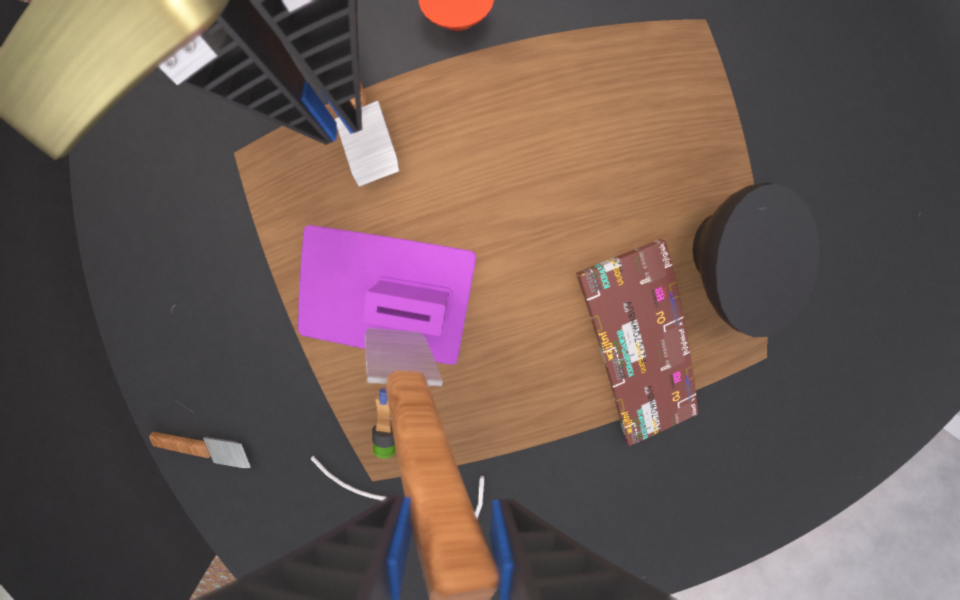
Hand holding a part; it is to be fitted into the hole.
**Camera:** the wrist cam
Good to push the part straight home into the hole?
No. Swing the part's tail end 17° to the left and 5° toward the top of the picture, pivoting on its tip. Move the part 0.6 mm toward the top of the picture. Then push it straight in.
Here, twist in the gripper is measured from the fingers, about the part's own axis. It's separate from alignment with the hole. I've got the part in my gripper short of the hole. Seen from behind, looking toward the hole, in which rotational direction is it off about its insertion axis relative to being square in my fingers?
Clockwise
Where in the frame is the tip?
[393, 330]
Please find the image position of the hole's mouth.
[403, 314]
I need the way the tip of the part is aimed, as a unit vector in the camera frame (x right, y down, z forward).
[-0.29, -0.34, 0.89]
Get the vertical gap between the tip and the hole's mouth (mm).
24.4 mm
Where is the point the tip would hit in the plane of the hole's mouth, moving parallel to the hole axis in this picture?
[403, 315]
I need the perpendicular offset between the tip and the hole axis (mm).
0.6 mm
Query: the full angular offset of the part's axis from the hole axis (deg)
18°
